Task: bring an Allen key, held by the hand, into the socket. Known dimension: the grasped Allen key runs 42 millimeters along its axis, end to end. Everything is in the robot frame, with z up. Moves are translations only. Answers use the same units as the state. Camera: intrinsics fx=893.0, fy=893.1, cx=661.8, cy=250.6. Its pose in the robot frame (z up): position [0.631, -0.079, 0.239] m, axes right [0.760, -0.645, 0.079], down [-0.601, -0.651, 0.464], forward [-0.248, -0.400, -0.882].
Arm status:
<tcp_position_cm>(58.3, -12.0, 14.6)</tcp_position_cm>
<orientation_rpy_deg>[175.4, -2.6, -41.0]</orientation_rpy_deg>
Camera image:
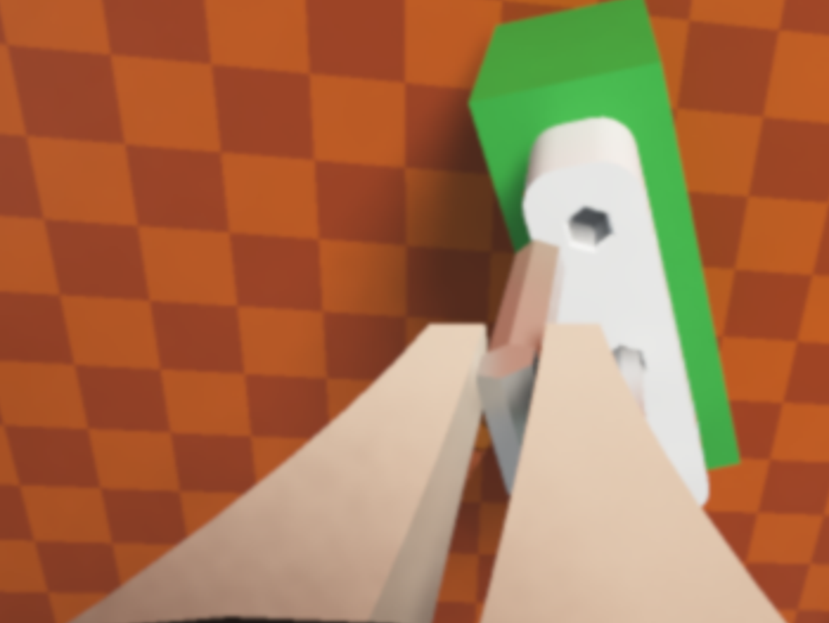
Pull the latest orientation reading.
[175.4, -2.6, -41.0]
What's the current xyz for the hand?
(58.3, -12.0, 14.6)
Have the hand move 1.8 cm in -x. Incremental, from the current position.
(-1.8, 0.0, 0.0)
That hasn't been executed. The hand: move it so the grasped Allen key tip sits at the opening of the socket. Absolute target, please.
(58.3, -13.1, 11.9)
